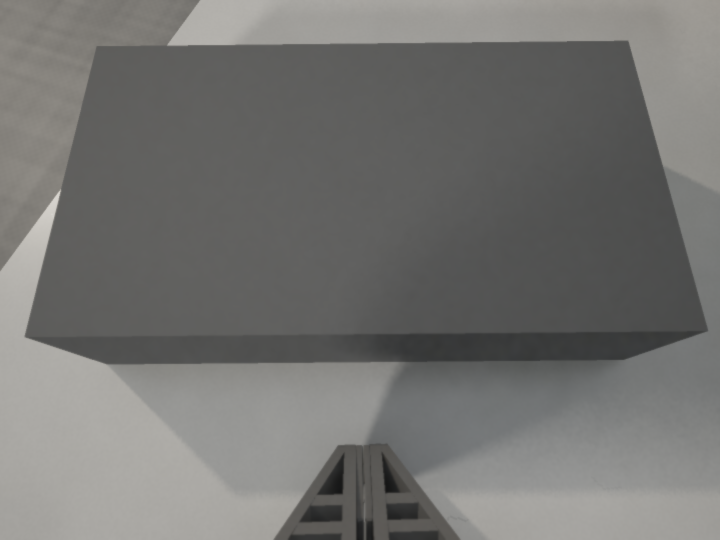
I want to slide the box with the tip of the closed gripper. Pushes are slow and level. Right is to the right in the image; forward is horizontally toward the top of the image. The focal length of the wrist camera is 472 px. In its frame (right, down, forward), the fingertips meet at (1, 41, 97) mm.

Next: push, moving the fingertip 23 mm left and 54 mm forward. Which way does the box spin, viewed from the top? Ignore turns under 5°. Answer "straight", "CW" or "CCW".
CW
